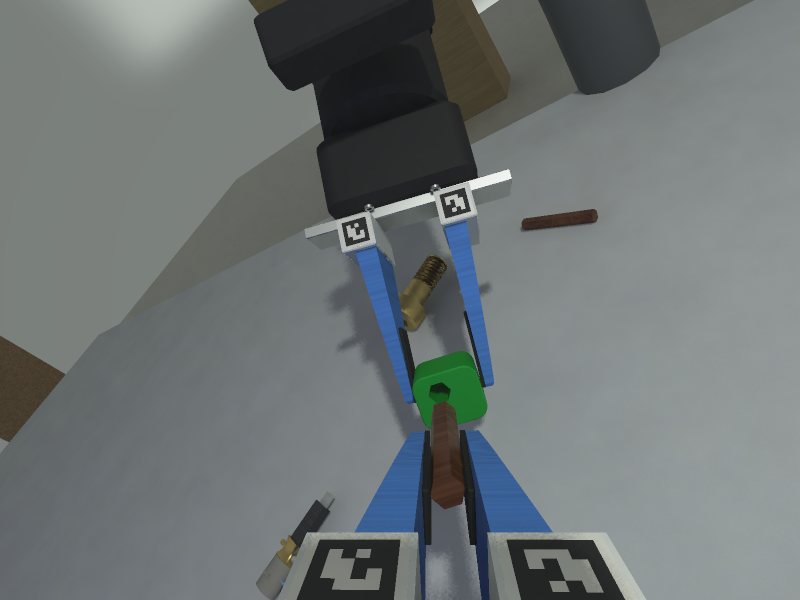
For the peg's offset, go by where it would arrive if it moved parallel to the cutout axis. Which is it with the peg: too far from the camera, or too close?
Too close to the camera, 1.4 mm.
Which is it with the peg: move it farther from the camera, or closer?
Move it farther from the camera, 1.4 mm.
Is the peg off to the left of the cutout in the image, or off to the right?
It's off to the right.
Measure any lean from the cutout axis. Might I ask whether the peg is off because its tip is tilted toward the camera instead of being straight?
No
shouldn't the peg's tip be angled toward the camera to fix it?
yes
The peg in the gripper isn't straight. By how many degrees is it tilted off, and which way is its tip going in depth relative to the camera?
4°, tip away from the camera
